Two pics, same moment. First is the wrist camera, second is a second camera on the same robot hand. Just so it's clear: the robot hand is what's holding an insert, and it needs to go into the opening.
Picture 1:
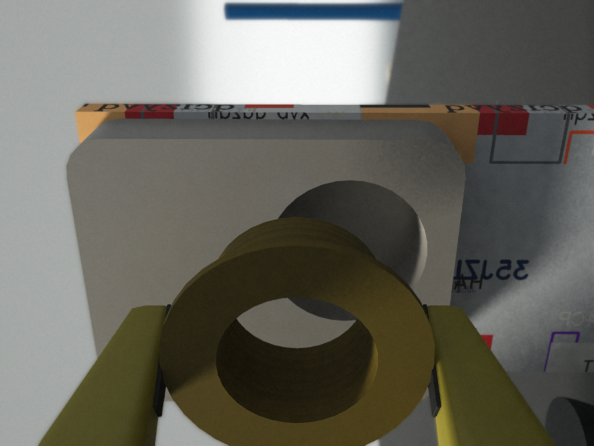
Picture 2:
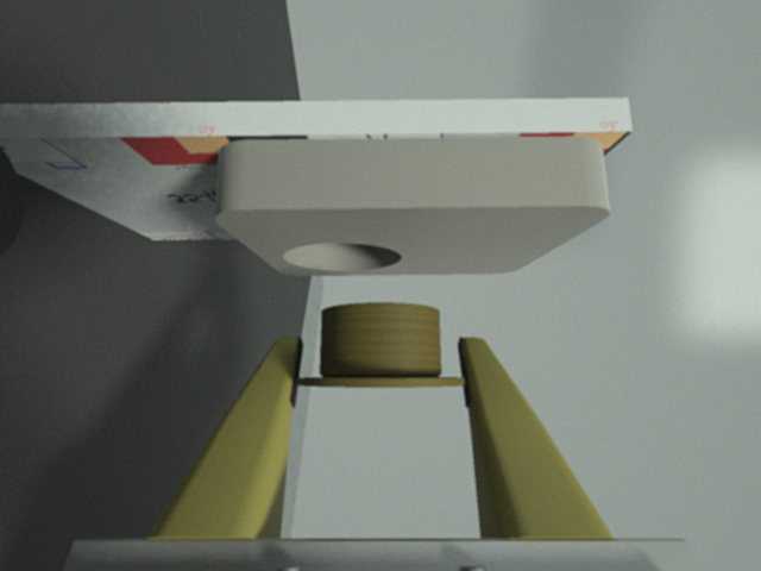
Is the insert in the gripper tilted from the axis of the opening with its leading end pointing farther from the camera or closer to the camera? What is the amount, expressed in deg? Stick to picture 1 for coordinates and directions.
Closer, 3 degrees
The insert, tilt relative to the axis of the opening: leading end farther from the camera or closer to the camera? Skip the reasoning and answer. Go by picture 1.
Closer
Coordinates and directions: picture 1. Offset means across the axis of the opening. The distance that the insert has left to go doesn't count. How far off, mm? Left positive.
11.0 mm
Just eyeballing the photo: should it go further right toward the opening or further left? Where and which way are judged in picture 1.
It should go further right.
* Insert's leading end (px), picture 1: (296, 293)
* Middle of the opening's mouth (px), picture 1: (347, 254)
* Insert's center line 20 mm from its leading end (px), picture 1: (296, 361)
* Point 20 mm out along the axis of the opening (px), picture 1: (353, 303)
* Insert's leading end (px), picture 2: (380, 312)
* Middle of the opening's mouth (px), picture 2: (343, 258)
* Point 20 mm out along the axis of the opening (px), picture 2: (343, 325)
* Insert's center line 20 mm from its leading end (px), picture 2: (380, 382)
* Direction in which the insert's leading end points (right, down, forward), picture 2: [0.00, -0.98, 0.22]
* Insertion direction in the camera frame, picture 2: [-0.01, -0.99, 0.17]
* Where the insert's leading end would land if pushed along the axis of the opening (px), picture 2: (379, 258)
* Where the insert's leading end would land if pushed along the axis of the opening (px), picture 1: (297, 254)
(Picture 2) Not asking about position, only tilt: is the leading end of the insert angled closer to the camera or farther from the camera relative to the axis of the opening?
Farther
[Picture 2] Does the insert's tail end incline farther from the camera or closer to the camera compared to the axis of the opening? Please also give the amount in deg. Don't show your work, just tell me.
Closer, 3 degrees
